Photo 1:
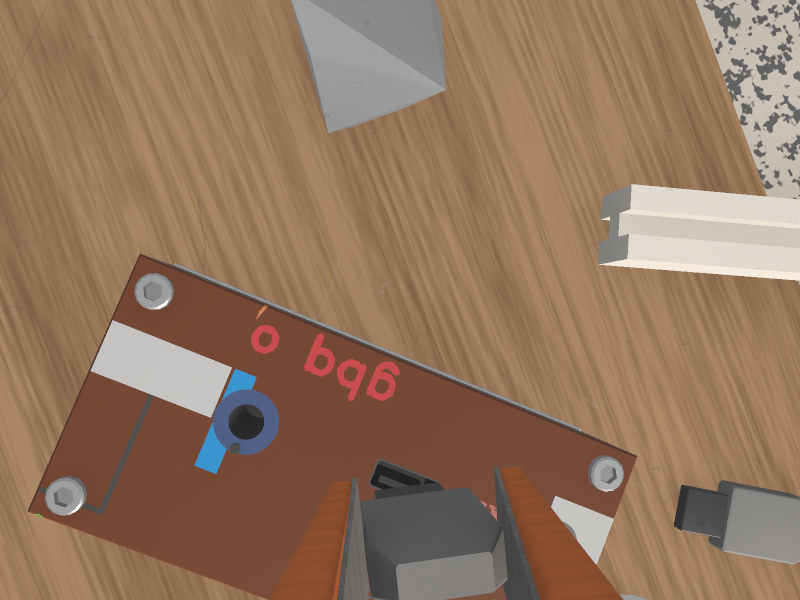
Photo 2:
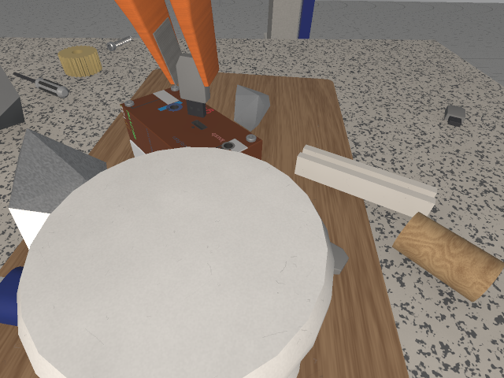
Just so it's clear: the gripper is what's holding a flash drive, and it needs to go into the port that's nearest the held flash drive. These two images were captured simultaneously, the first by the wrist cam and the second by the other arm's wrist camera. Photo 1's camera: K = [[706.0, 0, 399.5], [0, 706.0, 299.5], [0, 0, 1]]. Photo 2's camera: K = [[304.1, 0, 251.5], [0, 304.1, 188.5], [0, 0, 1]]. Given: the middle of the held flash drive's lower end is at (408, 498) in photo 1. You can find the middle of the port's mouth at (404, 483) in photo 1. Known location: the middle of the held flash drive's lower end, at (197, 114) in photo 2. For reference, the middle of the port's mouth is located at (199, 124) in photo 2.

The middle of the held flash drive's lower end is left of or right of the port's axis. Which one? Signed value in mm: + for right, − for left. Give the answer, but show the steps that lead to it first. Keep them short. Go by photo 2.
Tip at (197, 114), port at (199, 124)
Gap along the axis ≈ 8.4 mm
Pushed straight in, it lands at (198, 125)
Its miss has a component of 0.9 px left
Scale that way ≈ 1.43 px/mm
Offset = 0.9 / 1.43 = 0.6 mm
=> -0.6
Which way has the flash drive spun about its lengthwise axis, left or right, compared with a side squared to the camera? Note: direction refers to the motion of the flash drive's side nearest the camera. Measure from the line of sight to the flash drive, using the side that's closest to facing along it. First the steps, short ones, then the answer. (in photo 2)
Across its tip, its midline runs from (189, 113) to (205, 116)
Square to the camera, that would run from (188, 115) to (206, 114)
So it's rolled about 30° left
=> left
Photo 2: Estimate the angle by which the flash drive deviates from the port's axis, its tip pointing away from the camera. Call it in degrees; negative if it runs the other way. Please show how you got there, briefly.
If it were straight, the flash drive would be seen about 60° from end-on
It's seen about 60° from end-on
Its back end leans 60 - 60 = 0°
=> 0
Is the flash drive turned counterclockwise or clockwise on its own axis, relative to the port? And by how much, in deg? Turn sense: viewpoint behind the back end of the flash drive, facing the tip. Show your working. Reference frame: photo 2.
Across its tip, its midline runs from (189, 113) to (205, 116)
Matched to the port, that would run from (192, 111) to (202, 118)
So it's rolled about 28° counterclockwise
=> counterclockwise, 28°
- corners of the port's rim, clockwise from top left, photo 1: (379, 459), (438, 483), (429, 507), (369, 484)
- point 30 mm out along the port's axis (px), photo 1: (427, 529)
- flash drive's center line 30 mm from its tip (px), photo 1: (434, 553)
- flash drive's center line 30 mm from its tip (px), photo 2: (192, 71)
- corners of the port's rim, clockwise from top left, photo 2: (191, 122), (197, 120), (207, 127), (201, 129)
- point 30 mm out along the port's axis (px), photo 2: (194, 84)
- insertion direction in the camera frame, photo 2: [-0.03, 0.72, 0.69]
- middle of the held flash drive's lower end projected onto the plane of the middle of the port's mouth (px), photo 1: (402, 487)
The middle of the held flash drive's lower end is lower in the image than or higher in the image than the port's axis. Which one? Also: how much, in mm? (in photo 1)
lower, 0.7 mm
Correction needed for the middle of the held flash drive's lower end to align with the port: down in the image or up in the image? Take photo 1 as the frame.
up
